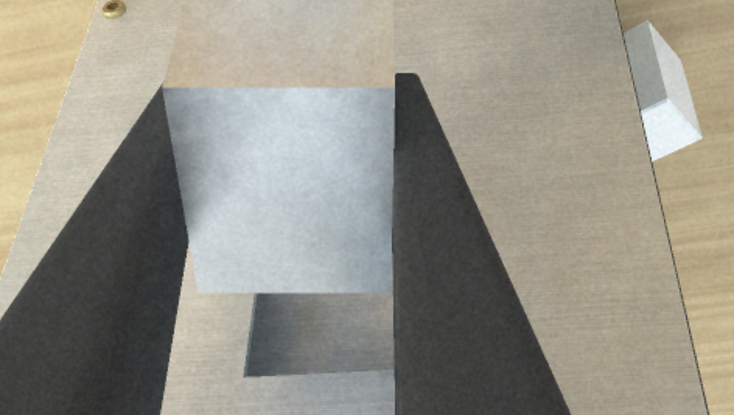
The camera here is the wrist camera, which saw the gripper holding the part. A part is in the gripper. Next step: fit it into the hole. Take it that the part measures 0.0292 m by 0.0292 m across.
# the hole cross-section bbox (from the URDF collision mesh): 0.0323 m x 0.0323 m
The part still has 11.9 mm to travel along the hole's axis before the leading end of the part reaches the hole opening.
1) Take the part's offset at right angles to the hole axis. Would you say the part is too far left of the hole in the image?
Yes
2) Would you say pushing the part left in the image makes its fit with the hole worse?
Yes
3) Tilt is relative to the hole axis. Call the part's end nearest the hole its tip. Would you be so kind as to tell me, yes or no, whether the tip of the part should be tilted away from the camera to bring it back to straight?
Yes
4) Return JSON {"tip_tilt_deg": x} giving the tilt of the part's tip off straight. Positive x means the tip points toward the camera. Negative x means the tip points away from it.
{"tip_tilt_deg": 2}
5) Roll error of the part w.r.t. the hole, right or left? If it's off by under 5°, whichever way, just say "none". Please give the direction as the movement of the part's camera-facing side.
none
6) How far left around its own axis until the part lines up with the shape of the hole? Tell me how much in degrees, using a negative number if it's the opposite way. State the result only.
2
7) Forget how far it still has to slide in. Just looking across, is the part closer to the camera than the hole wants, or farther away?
farther away
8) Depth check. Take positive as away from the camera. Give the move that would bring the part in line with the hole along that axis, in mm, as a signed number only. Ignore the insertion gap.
-6
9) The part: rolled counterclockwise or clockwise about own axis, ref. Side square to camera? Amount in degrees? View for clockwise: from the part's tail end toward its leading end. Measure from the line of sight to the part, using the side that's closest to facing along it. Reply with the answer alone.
Clockwise, 6°
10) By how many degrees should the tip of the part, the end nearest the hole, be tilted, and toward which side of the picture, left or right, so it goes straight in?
9° to the right
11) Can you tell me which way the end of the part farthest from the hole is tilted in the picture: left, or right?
Right
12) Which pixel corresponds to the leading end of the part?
[299, 222]
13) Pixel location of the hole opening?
[348, 285]
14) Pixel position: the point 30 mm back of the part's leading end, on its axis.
[290, 77]
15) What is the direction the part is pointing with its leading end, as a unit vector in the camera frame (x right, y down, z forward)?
[0.00, 0.76, 0.65]
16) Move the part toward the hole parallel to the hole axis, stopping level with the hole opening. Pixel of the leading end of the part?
[313, 265]
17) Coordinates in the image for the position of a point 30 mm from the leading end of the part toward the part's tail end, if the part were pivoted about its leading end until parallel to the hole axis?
[258, 90]
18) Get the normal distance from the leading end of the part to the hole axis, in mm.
8 mm
